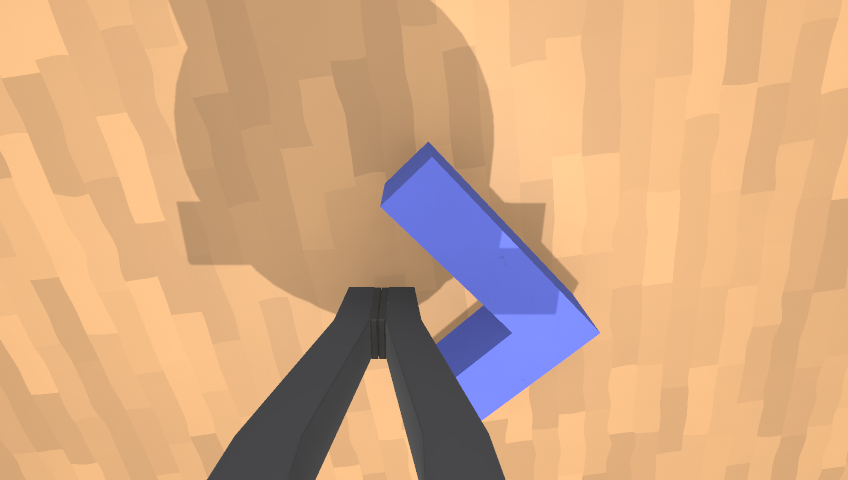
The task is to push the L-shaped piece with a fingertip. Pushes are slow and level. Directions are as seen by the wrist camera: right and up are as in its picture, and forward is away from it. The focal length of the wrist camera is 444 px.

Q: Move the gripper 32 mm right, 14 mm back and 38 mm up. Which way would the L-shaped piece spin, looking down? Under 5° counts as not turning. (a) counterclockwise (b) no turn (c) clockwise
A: c

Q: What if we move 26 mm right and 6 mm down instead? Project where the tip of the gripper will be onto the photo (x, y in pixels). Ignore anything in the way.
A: (451, 321)

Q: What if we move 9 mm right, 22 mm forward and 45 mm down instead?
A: (408, 402)

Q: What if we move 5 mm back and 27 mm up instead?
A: (380, 234)
